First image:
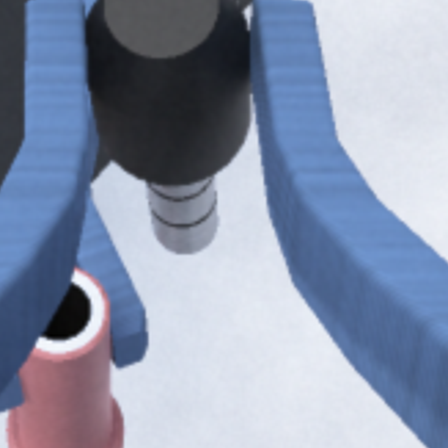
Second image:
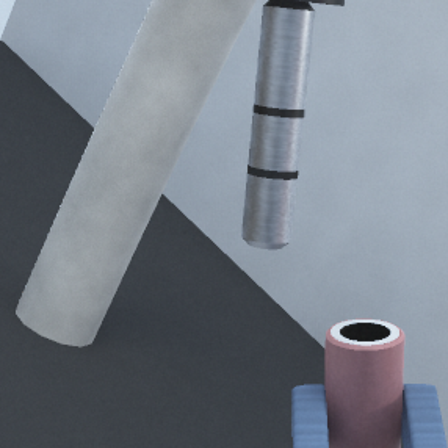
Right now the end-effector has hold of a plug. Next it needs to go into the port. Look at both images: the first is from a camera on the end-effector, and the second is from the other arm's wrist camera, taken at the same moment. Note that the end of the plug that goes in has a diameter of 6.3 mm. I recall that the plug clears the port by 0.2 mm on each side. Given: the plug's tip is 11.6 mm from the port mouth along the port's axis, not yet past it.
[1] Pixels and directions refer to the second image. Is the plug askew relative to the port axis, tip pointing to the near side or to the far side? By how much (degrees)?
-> Near side, 6.7°
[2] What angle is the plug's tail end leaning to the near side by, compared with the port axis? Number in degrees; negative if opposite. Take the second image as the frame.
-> -6.7
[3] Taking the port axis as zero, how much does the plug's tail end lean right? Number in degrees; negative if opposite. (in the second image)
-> +6.4
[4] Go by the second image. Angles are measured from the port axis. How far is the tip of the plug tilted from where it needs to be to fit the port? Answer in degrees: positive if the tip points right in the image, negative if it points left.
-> -6.4°
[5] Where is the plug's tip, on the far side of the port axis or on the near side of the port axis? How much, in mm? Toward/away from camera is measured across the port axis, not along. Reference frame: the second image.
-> Far side, 1 mm
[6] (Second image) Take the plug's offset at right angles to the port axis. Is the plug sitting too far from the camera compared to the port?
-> Yes
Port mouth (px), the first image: [58, 310]
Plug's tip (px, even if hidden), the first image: [185, 226]
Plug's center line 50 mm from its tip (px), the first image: [162, 12]
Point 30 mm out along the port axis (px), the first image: [50, 166]
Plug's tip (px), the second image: [265, 245]
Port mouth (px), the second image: [365, 332]
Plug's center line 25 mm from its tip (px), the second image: [285, 43]
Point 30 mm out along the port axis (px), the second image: [369, 100]
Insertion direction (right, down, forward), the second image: [0.01, 0.91, 0.42]
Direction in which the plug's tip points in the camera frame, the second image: [-0.11, 0.95, 0.31]
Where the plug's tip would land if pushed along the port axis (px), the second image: [266, 329]
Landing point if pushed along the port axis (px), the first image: [182, 278]
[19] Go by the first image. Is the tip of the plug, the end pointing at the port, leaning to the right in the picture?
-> Yes
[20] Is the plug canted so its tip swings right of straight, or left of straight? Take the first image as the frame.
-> Right
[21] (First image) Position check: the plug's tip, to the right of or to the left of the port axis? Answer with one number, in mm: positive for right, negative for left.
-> +12
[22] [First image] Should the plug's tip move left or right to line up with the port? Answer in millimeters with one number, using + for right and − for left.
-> -12
